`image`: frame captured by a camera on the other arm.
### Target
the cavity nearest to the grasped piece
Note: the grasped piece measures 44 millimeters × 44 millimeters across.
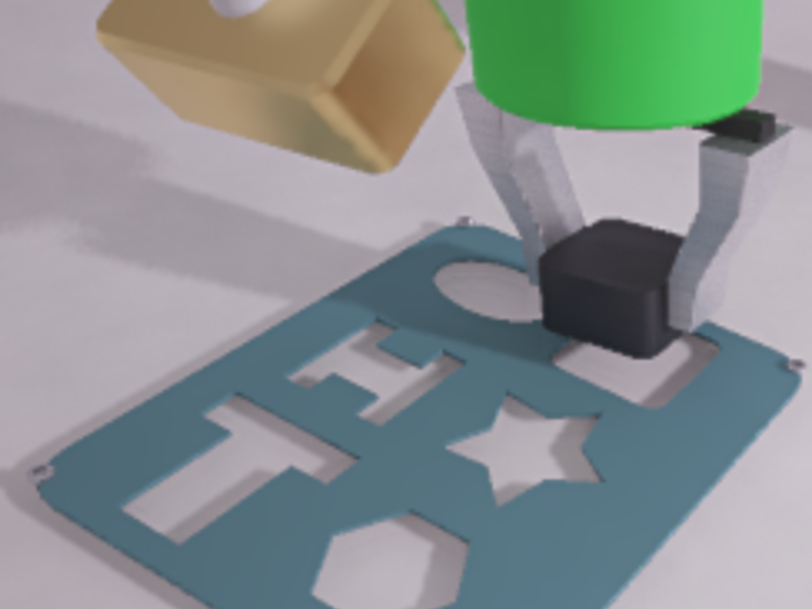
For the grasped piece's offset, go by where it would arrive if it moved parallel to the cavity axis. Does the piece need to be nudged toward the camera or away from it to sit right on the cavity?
Toward it
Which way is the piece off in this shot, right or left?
It's off to the left.
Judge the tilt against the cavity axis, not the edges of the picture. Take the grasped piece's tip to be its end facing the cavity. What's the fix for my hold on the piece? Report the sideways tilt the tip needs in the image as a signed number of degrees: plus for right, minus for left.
-4°
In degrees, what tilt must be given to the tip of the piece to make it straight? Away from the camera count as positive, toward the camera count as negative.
+7°
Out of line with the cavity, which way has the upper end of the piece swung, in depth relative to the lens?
Away from the lens
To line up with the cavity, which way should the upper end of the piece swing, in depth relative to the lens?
Toward the lens
